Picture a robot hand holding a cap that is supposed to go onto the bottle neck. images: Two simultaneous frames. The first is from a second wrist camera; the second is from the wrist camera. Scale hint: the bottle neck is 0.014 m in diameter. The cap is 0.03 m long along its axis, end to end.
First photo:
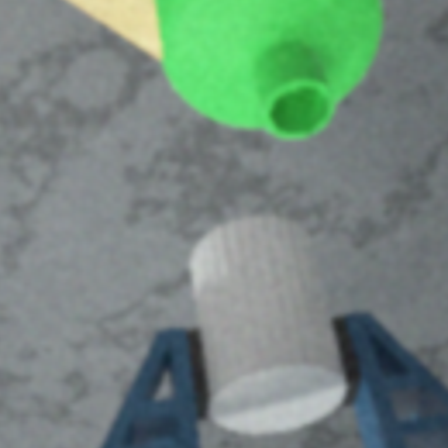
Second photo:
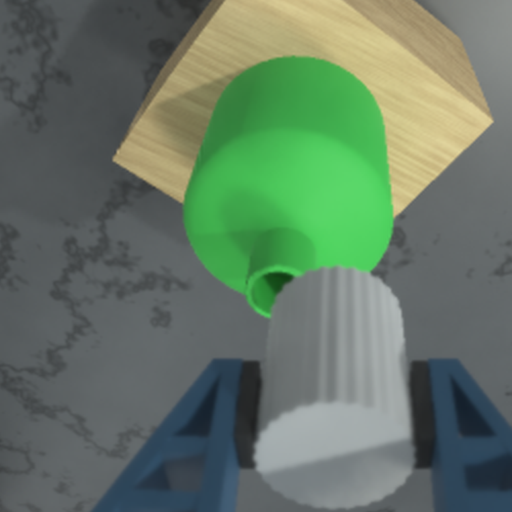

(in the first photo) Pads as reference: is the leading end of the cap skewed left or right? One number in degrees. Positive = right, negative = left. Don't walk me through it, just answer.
+0.2

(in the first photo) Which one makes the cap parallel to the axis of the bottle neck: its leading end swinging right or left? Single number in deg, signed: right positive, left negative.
-1.3

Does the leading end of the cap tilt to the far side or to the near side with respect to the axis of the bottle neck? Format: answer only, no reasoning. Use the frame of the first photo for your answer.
near side

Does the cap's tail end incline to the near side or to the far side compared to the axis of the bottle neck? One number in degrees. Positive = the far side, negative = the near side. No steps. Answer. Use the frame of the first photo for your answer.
+4.0

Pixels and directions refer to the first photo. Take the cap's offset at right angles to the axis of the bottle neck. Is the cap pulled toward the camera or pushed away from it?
pushed

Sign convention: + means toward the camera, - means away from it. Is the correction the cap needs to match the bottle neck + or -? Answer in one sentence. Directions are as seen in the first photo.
The correction is +.
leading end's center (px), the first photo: (251, 255)
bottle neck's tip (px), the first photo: (299, 110)
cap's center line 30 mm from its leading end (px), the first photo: (278, 401)
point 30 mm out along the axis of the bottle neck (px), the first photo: (335, 221)
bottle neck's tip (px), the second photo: (279, 294)
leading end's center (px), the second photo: (336, 320)
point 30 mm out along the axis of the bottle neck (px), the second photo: (267, 407)
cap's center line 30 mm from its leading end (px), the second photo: (334, 459)
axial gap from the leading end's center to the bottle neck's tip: 23.3 mm
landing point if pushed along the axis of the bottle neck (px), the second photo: (337, 237)
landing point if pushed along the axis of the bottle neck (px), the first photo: (233, 169)
